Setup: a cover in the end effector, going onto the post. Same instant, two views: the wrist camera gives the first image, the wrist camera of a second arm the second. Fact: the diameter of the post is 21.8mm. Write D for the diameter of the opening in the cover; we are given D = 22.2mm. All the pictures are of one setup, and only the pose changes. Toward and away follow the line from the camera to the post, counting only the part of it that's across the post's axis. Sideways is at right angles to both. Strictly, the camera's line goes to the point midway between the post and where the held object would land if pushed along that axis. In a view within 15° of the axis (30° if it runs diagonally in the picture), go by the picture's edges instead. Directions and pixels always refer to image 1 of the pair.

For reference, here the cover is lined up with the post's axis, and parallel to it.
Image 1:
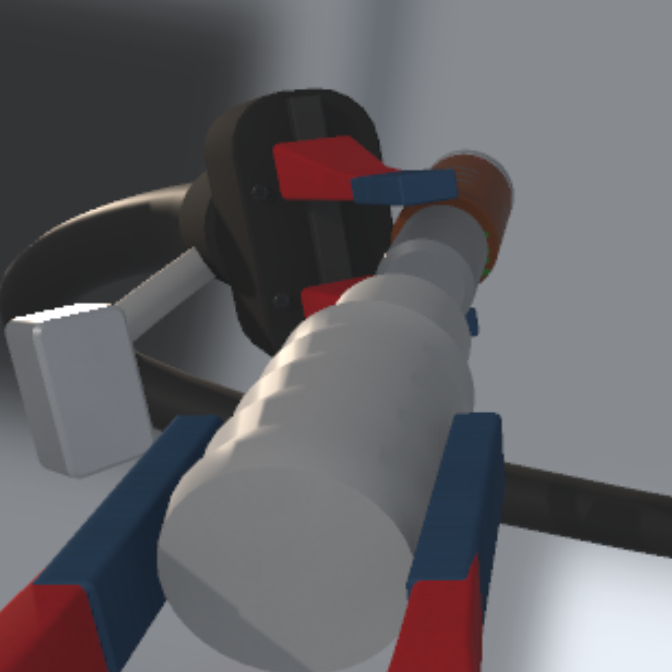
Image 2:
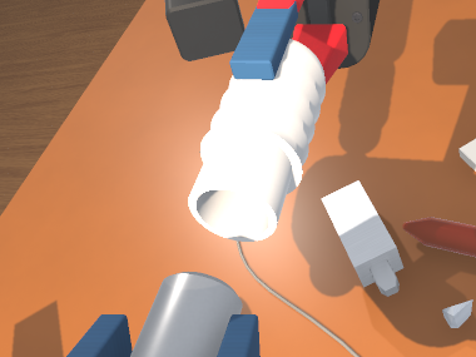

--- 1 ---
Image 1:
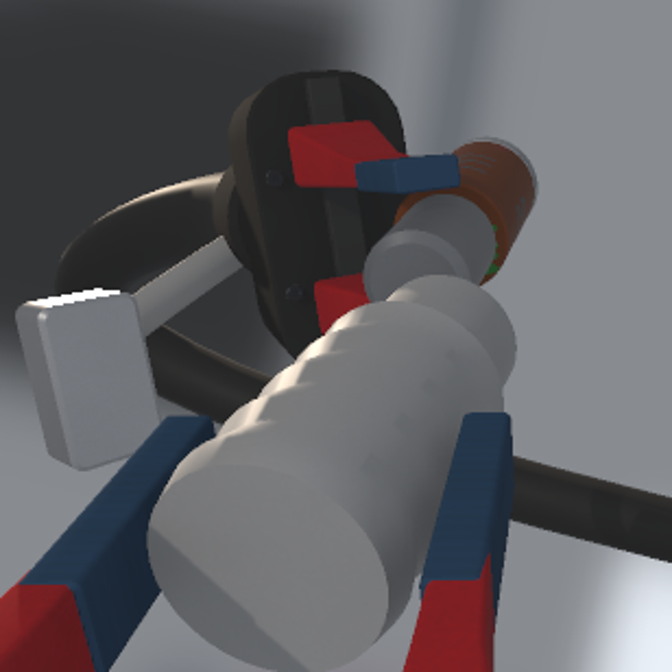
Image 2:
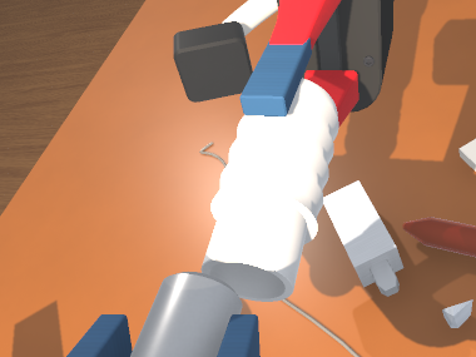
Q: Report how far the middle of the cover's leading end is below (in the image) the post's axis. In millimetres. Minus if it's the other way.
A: 7.5
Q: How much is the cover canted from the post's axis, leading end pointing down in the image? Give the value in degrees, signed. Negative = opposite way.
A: 0
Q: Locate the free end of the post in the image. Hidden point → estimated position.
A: [414, 286]
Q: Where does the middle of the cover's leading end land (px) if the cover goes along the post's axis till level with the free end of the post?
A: [458, 322]

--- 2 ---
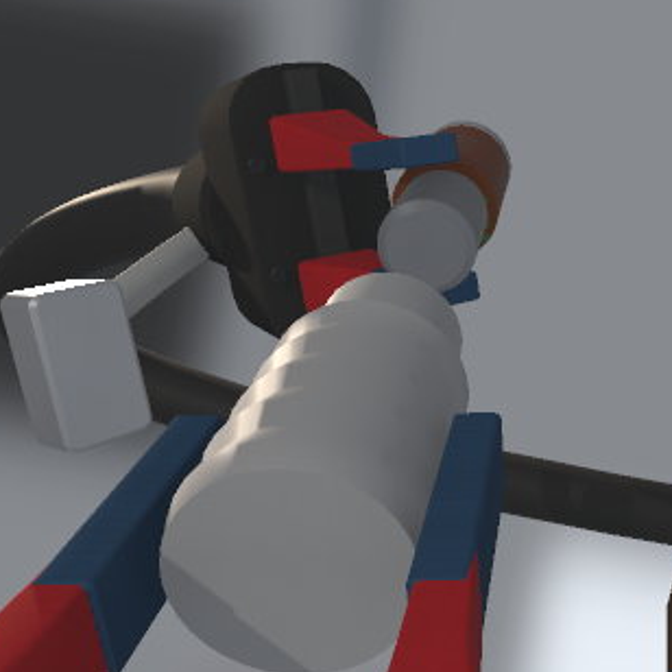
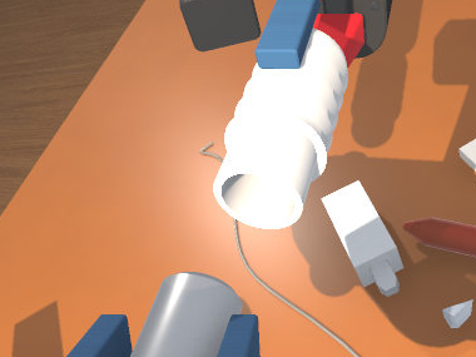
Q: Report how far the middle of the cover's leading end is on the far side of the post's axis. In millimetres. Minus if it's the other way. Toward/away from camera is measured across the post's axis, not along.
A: 7.6
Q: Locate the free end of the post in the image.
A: [425, 250]
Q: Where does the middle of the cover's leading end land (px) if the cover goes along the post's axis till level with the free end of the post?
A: [417, 281]

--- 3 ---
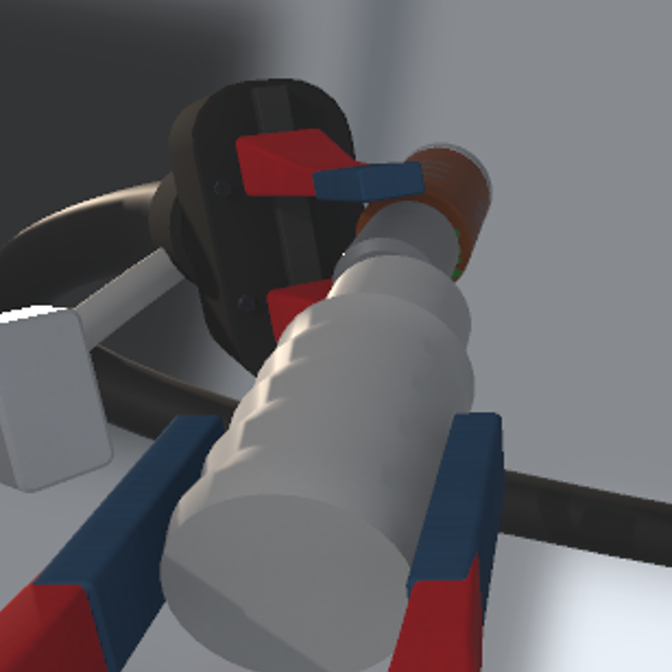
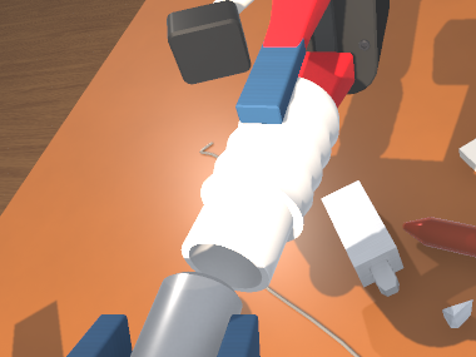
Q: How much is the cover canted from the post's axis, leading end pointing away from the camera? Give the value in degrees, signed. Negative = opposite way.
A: -5
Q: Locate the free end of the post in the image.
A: [384, 292]
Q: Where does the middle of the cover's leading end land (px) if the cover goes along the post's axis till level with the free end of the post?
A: [410, 297]

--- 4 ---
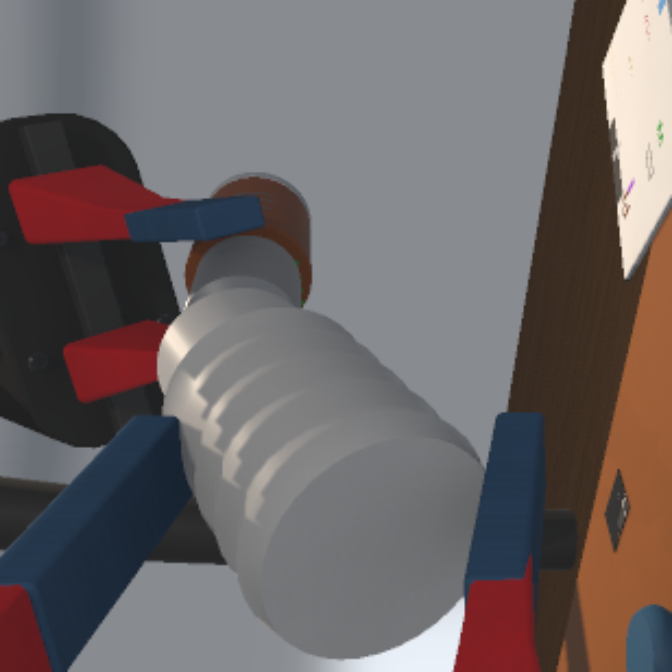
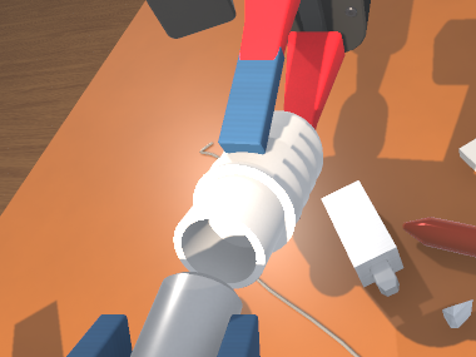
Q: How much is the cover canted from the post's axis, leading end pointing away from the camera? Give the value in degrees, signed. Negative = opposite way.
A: 5
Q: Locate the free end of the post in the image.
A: [241, 331]
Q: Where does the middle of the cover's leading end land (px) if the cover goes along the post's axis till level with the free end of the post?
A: [241, 331]

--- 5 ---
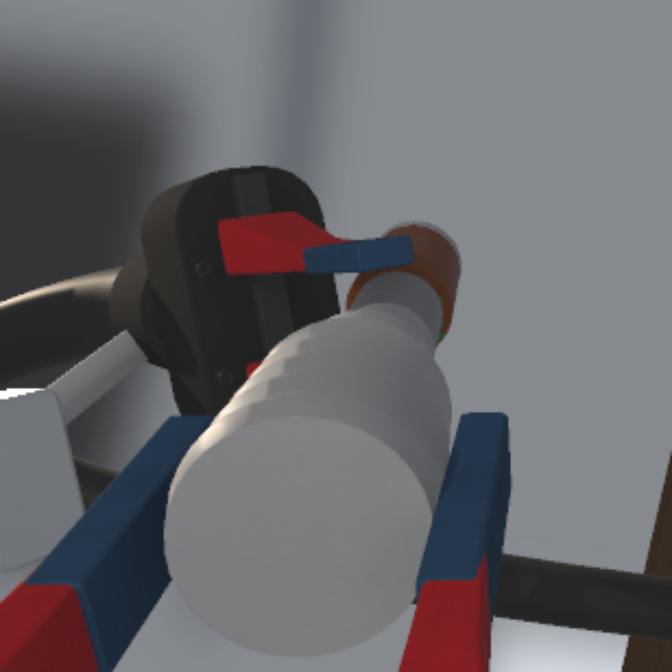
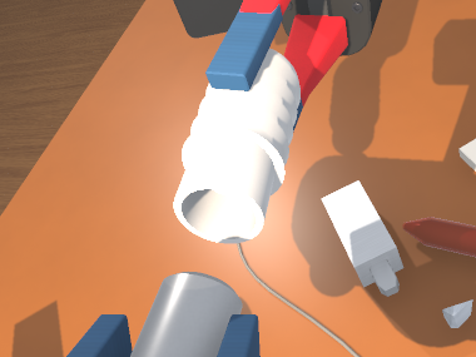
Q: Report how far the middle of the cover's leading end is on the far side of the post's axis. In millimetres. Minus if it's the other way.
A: -3.7
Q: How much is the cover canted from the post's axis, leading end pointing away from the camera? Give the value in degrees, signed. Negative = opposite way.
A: 6
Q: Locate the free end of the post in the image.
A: [384, 352]
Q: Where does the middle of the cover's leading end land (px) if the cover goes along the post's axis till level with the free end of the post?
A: [382, 335]
